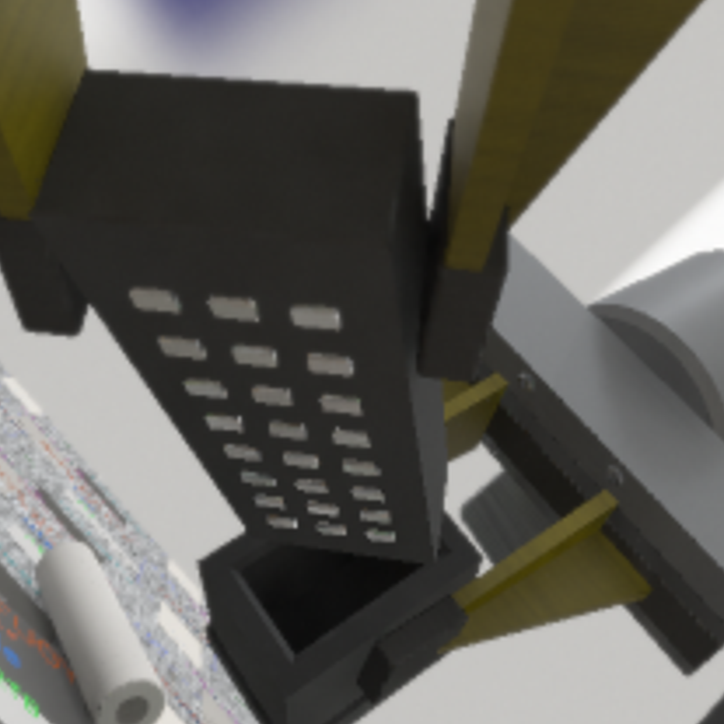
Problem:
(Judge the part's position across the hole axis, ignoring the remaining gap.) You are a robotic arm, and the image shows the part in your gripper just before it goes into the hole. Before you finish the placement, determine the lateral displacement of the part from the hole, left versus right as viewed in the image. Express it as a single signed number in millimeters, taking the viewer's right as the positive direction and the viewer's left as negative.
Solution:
+1 mm
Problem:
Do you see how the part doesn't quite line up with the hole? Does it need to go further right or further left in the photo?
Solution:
It needs to go further left.
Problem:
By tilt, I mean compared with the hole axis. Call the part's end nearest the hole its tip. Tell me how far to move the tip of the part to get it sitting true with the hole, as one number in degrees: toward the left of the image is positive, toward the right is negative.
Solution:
7°
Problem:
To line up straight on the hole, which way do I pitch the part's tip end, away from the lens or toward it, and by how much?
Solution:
Toward the lens, 8°
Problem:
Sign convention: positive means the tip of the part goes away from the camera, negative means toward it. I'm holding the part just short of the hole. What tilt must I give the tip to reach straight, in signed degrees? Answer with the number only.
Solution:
-8
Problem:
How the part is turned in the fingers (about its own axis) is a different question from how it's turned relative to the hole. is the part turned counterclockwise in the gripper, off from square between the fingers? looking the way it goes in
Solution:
no
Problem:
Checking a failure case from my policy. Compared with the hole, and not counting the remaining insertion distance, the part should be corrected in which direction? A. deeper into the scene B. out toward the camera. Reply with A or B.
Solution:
A
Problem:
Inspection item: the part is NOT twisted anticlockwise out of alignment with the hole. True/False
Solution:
True
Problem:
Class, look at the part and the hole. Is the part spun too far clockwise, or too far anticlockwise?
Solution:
clockwise
